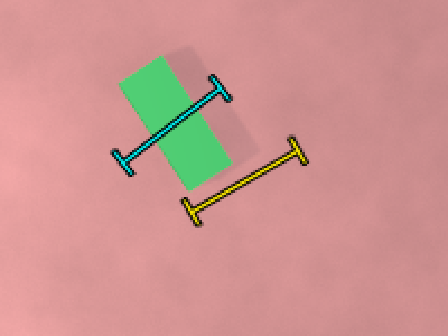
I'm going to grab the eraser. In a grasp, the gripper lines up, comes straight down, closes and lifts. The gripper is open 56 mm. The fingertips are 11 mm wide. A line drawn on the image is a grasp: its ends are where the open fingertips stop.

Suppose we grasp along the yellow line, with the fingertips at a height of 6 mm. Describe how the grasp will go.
The fingers miss it, and close on air.
